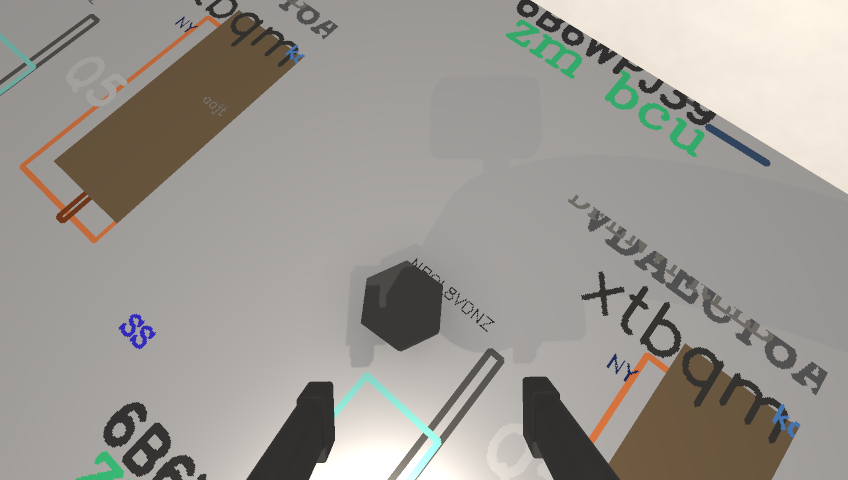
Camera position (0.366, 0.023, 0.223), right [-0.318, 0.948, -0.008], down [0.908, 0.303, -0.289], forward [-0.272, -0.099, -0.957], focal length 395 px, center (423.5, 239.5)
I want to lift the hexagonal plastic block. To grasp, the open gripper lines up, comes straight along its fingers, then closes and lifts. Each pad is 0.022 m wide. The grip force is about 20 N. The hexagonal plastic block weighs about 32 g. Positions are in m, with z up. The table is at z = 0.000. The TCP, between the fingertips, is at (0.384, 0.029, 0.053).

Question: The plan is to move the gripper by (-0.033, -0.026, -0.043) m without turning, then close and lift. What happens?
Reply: It's held firmly, and lifts cleanly.
